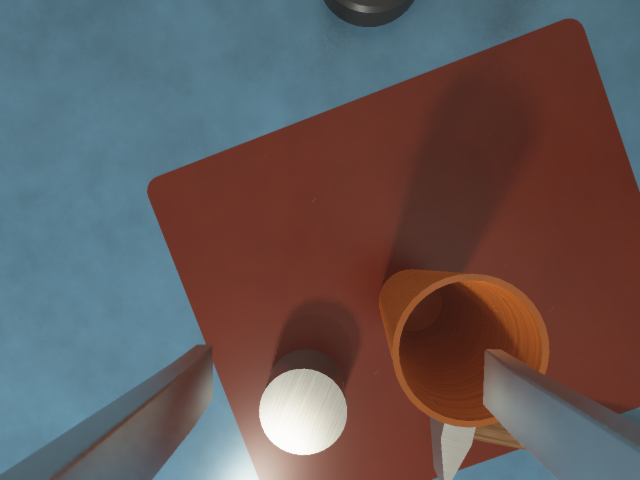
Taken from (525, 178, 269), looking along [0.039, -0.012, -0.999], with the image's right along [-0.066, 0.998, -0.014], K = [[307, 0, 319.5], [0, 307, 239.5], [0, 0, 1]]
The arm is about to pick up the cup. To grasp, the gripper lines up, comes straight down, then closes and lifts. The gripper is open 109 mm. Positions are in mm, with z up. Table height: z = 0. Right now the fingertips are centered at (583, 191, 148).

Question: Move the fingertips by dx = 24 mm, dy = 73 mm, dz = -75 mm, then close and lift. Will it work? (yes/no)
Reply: yes
